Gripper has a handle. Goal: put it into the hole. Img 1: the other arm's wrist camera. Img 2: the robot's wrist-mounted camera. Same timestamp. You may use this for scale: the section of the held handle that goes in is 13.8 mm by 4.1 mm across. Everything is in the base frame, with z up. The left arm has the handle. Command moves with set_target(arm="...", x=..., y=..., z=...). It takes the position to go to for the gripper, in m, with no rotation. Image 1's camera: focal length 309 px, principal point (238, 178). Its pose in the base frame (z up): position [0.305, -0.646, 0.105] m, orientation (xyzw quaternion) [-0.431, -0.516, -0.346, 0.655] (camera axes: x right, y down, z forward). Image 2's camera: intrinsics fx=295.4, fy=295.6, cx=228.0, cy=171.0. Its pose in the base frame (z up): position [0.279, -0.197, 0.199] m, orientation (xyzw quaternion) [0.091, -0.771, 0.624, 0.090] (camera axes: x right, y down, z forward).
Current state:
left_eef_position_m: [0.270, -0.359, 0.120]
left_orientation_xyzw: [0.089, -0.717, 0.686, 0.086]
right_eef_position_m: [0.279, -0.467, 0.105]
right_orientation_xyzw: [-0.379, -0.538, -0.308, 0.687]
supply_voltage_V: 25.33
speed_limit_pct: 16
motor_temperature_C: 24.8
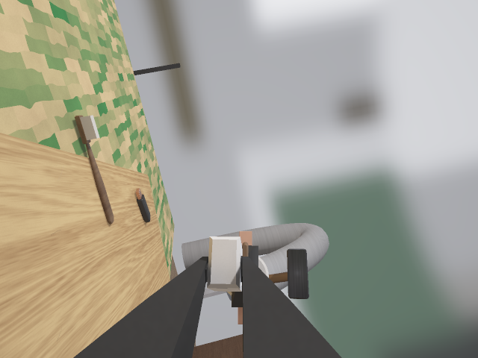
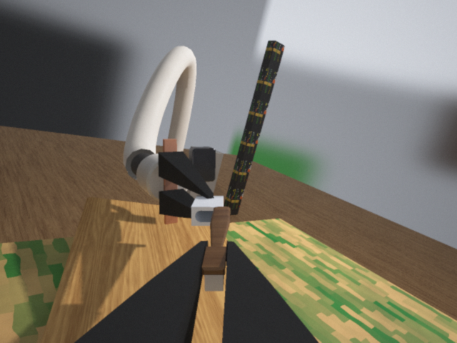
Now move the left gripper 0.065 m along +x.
set_target(arm="left", x=0.335, y=-0.359, z=0.120)
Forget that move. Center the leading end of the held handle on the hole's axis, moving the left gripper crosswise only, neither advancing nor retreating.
set_target(arm="left", x=0.281, y=-0.358, z=0.107)
